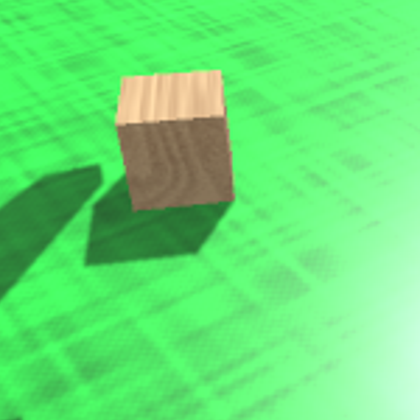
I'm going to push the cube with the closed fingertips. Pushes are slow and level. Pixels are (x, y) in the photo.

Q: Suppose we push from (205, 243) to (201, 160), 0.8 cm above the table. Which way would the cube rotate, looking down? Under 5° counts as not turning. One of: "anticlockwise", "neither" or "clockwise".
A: anticlockwise
